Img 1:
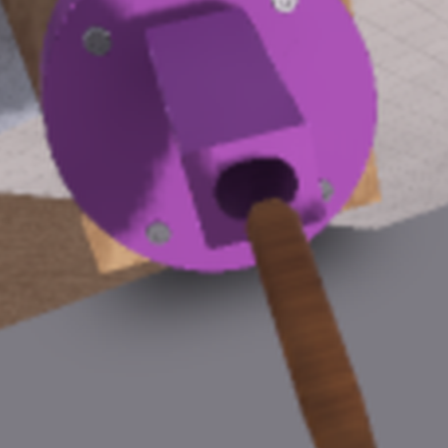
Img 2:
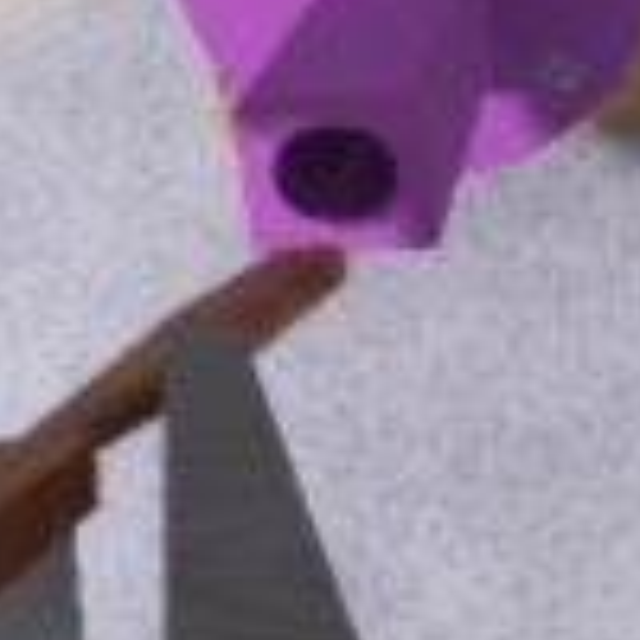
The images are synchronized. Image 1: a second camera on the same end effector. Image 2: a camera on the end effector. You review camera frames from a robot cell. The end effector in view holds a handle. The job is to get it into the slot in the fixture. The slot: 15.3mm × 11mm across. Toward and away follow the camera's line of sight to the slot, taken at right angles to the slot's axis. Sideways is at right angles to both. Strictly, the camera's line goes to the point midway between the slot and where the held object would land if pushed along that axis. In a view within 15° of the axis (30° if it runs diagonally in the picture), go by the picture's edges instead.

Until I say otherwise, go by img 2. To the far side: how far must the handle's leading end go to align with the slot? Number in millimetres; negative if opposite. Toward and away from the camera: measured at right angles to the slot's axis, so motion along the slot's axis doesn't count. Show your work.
Img 2: leading end at (314,263), slot at (334,174)
Img 1: leading end at (267,207), slot at (256,188)
Let g be the gap along the axis, d the offset away from img 2's camera, and s the offset to the right in img 2
s ≈ 2.4 mm
In img 2 it looks 9.3 mm out along the axis: 0.39 g + 0.92 d - 0.01 s = 9.3
In img 1 it looks 3.4 mm out along the axis: 0.44 g - 0.67 d - 0.61 s = 3.4
Solving: g = 16.1 mm, d = 3.3 mm
Answer: -3.3
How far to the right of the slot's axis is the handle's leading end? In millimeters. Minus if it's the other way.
2.4
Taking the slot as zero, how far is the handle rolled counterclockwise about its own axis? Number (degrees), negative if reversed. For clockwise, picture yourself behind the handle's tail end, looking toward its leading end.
1
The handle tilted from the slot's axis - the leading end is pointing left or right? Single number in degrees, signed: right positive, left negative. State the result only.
7
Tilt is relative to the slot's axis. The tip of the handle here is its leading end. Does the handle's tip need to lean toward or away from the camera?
It needs to lean toward the camera.
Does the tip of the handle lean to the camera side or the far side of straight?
It leans to the far side, by 12°.
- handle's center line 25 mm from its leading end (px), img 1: (302,313)
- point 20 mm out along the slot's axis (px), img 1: (277,240)
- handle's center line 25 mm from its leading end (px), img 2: (259,302)
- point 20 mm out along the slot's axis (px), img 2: (300,240)
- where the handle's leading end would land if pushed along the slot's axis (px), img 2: (340,208)
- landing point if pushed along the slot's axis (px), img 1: (250,167)
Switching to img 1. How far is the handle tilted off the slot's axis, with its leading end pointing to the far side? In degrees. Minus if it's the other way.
-14
